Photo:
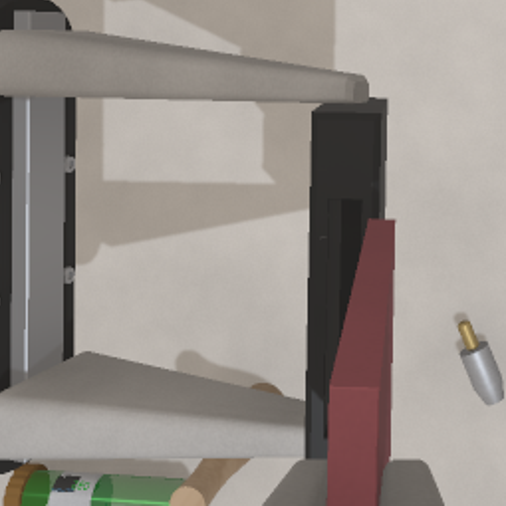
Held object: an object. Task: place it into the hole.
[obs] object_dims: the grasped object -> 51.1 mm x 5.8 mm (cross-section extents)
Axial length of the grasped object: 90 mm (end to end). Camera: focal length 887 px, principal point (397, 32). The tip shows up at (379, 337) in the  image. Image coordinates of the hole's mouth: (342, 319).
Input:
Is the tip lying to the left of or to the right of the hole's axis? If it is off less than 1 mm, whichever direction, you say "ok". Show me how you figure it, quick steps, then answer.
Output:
Tip at (379, 337), hole at (342, 319)
Gap along the axis ≈ 3.4 mm
Pushed straight in, it lands at (380, 331)
Its miss has a component of 39.0 px right
Scale that way ≈ 4.55 px/mm
Offset = 39.0 / 4.55 = 8.6 mm
=> right
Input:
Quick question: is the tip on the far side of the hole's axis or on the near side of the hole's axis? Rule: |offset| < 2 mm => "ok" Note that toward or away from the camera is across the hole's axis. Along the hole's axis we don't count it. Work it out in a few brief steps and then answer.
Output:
Tip at (379, 337), hole at (342, 319)
Gap along the axis ≈ 3.4 mm
Pushed straight in, it lands at (380, 331)
Its miss has a component of 5.6 px to the far side
Scale that way ≈ 4.55 px/mm
Offset = 5.6 / 4.55 = 1.2 mm
=> ok
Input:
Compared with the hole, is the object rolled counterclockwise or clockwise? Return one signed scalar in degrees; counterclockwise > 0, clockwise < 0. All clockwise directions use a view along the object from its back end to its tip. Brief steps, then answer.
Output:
Across its tip, its midline runs from (366, 336) to (392, 337)
Matched to the hole, that would run from (366, 336) to (392, 337)
So it's rolled about 0°
=> 0
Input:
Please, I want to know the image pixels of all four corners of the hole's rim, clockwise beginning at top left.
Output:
(329, 199), (361, 200), (356, 439), (323, 438)
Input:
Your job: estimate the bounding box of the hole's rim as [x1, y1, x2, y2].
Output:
[323, 199, 361, 439]
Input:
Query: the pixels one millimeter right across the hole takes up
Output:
4.6
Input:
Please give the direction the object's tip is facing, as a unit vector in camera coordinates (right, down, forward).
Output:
[0.02, 0.00, 1.00]
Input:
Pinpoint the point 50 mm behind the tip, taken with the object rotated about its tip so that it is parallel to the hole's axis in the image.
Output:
(367, 444)
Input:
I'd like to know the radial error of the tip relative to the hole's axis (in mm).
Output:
8.6 mm
